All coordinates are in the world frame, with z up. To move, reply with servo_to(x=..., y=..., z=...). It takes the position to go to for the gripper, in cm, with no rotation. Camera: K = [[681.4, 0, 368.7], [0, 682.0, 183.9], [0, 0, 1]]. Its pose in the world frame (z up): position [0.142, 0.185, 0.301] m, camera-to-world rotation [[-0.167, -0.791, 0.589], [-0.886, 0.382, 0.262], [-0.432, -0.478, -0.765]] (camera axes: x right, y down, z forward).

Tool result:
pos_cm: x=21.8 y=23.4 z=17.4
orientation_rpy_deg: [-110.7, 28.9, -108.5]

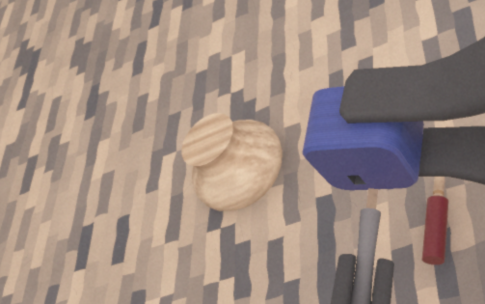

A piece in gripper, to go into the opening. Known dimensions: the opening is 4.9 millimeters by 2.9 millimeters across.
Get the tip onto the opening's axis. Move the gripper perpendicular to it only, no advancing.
servo_to(x=22.0, y=23.8, z=17.5)
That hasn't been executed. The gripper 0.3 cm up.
servo_to(x=21.8, y=23.4, z=17.7)
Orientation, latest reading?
[-110.7, 28.9, -108.5]
